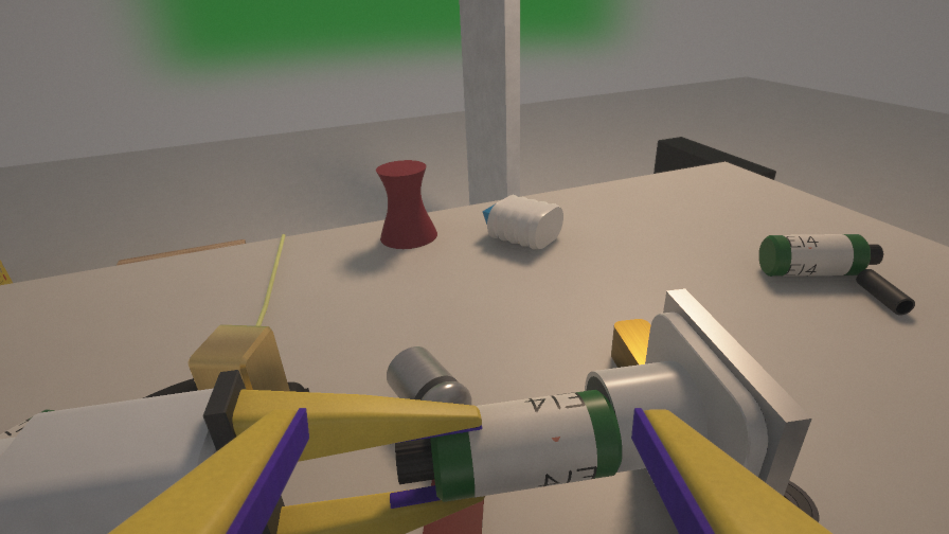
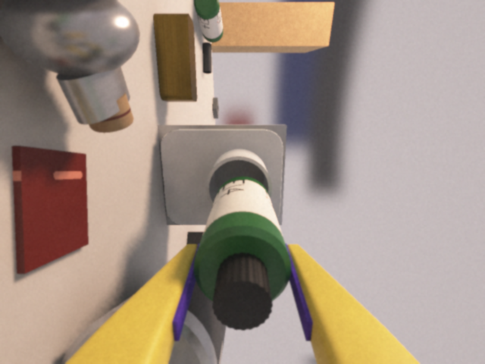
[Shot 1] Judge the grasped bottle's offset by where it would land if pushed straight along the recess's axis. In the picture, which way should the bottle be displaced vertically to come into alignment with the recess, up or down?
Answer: Up
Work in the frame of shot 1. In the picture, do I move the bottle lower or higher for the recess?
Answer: Move it higher in the picture.
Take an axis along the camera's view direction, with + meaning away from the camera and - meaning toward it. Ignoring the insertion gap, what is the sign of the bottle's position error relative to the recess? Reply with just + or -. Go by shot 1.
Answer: -
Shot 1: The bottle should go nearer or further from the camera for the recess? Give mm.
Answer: Further, 6 mm.
